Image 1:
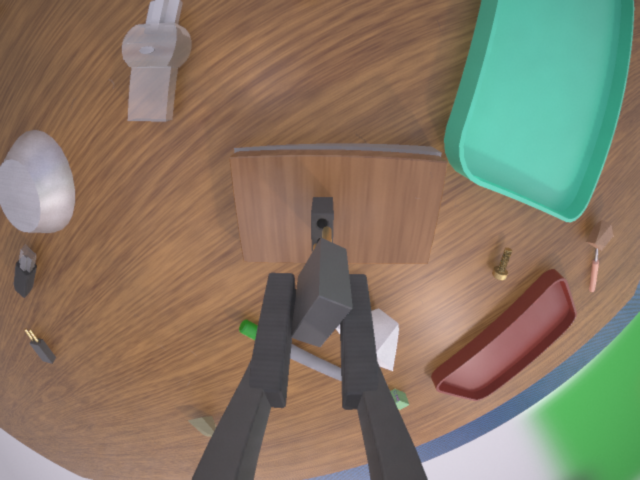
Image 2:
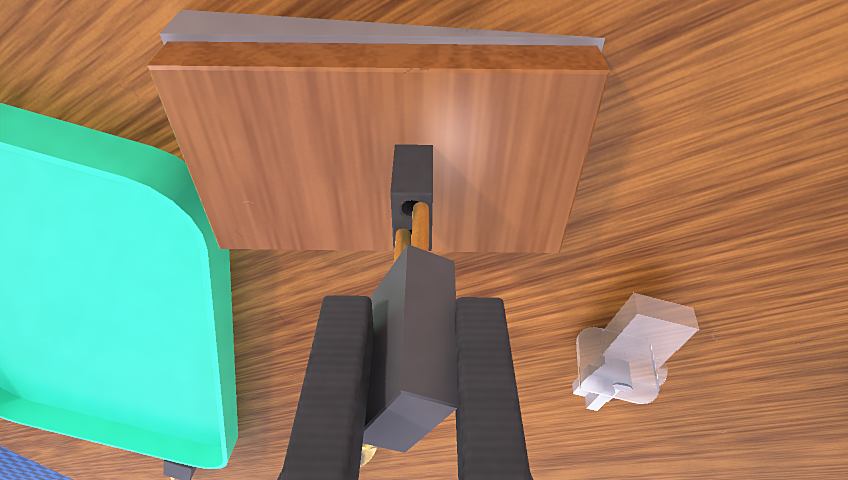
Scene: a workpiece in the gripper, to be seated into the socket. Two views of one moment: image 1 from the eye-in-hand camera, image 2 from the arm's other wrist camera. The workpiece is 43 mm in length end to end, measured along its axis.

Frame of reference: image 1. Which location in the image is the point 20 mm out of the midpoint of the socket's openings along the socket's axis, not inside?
[321, 264]

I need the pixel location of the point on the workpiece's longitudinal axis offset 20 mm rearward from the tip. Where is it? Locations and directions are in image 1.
[321, 270]

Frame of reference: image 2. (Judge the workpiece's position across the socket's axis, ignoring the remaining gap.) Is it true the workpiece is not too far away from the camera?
Yes

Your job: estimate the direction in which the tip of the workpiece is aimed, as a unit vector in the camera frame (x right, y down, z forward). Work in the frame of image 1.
[0.01, -0.51, 0.86]

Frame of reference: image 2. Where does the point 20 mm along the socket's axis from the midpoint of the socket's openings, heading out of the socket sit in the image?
[408, 301]

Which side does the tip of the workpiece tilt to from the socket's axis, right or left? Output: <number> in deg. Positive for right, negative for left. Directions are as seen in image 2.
0

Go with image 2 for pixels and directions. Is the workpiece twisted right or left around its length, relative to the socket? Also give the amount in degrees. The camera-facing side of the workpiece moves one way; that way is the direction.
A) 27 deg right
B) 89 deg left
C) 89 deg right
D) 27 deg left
A

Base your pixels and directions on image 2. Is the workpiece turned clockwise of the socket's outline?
Yes.

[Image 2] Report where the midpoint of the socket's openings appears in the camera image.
[412, 224]

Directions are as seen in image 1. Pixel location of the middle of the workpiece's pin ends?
[322, 238]

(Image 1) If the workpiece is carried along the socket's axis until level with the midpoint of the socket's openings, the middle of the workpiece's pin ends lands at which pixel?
[322, 237]

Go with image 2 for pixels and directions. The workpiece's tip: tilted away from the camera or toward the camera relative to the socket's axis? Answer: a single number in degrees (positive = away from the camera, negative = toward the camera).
0

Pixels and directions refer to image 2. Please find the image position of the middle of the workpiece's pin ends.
[411, 221]

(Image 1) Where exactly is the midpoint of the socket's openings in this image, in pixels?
[322, 233]

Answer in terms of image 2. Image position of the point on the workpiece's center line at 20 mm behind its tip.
[408, 299]

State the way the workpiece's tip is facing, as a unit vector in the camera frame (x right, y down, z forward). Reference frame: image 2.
[0.01, -0.70, 0.71]

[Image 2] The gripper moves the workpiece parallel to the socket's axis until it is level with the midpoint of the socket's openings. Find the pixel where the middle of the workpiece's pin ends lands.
[412, 218]

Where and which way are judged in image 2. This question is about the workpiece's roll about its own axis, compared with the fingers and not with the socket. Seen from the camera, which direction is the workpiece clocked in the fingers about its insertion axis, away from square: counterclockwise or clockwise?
clockwise

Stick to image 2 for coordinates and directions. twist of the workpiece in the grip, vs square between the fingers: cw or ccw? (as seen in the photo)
cw

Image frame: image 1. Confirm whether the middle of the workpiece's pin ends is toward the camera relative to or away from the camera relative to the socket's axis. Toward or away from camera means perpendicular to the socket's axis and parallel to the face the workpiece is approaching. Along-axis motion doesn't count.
away

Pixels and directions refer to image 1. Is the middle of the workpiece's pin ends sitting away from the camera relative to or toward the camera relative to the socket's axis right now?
away
